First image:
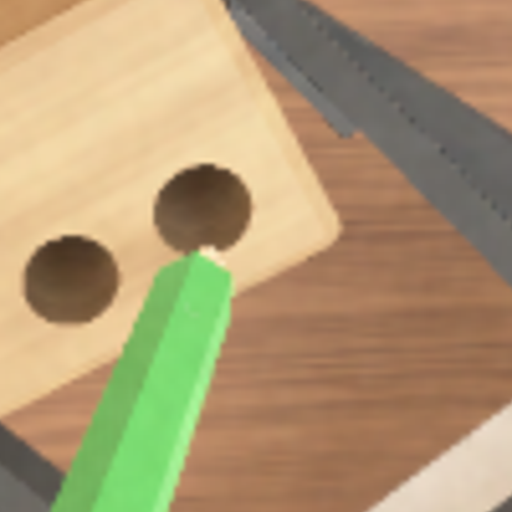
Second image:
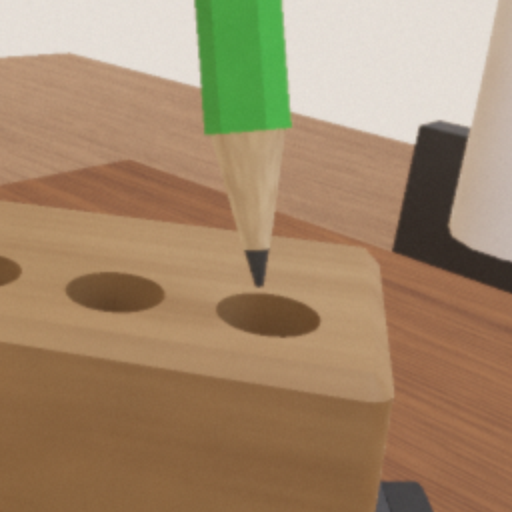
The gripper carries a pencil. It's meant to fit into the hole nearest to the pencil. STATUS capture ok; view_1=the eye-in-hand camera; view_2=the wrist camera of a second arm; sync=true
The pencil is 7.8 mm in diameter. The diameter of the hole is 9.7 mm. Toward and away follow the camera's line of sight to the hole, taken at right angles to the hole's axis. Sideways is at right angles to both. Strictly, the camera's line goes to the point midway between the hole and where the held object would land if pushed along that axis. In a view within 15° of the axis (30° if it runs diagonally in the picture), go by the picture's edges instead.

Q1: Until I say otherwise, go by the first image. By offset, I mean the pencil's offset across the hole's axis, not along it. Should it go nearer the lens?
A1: Yes
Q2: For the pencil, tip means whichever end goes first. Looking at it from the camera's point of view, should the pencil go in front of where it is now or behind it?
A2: front
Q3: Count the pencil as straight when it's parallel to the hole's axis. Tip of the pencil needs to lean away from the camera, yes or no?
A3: No
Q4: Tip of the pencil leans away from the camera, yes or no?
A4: Yes
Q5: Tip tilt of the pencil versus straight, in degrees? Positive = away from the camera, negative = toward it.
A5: +10.1°
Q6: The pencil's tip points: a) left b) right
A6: b
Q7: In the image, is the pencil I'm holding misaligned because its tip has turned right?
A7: Yes
